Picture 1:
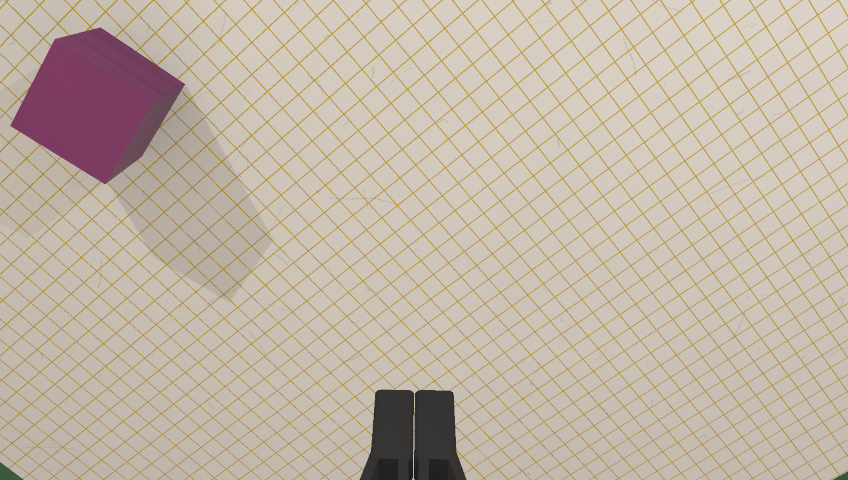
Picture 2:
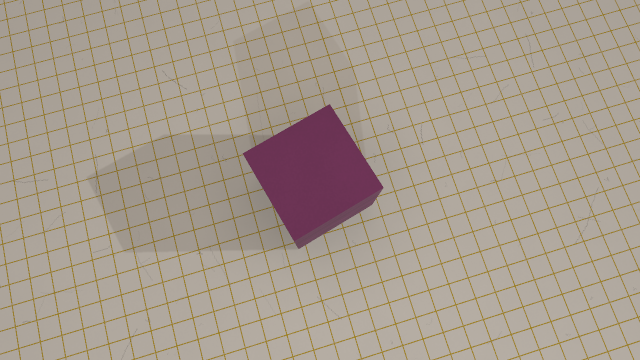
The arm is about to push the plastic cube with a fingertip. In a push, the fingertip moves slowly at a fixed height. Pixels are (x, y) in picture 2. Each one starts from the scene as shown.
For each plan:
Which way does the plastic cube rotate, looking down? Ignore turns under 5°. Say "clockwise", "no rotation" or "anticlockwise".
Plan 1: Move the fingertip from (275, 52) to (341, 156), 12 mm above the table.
clockwise
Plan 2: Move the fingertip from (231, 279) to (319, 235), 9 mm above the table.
anticlockwise
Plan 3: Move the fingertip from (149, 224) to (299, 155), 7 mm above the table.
clockwise
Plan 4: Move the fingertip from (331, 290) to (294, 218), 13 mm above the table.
clockwise
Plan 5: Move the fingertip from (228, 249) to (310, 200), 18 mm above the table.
anticlockwise
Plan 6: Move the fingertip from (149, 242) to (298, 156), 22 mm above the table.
clockwise
